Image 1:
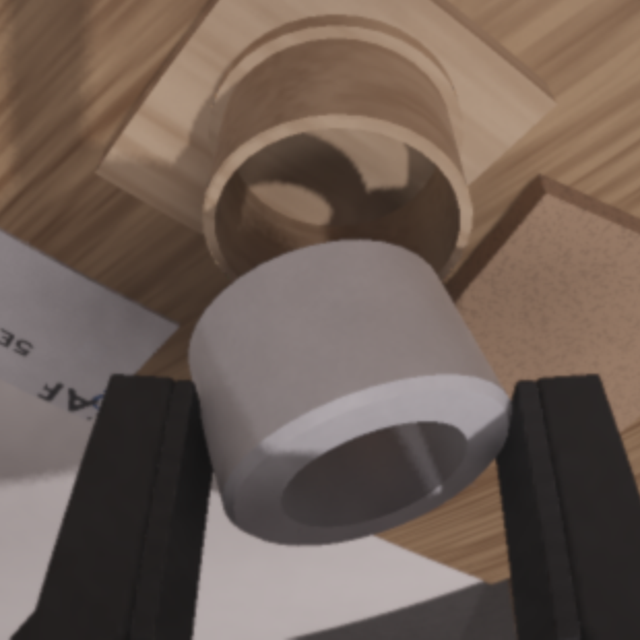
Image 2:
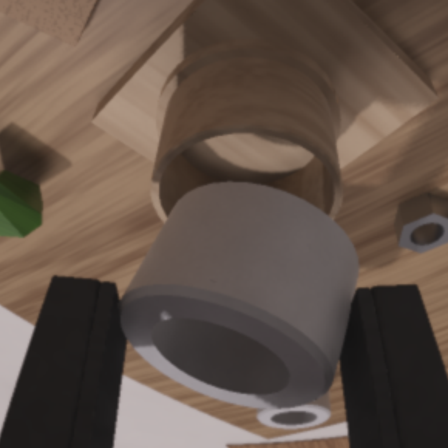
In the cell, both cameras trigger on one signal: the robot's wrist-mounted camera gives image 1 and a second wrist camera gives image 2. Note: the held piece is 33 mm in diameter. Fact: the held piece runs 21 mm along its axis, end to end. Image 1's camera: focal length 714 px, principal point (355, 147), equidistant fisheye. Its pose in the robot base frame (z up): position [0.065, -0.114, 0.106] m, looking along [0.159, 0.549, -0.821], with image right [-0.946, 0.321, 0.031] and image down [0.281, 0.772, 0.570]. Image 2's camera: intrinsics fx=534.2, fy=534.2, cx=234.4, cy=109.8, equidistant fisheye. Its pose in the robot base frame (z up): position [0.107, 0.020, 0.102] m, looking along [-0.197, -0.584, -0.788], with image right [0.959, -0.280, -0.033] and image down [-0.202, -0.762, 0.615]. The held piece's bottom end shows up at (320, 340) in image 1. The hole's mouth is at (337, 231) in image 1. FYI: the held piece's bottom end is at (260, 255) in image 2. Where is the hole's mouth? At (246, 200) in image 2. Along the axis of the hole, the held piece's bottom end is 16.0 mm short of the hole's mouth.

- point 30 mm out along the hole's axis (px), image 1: (341, 416)
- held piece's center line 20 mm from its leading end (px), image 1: (375, 475)
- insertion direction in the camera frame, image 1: [-0.03, -0.57, 0.82]
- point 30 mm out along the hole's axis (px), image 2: (242, 340)
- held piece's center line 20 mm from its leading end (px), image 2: (219, 357)
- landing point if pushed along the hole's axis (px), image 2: (260, 186)
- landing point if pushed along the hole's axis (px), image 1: (321, 253)

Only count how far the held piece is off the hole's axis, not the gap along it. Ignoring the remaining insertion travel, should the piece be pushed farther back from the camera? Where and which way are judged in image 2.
Yes.

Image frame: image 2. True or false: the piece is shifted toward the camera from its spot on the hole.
True

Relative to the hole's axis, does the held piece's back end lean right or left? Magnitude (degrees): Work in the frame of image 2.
left, 16.7°

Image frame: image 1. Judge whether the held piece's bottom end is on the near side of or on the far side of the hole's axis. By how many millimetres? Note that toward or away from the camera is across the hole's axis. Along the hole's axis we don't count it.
far side, 4.0 mm
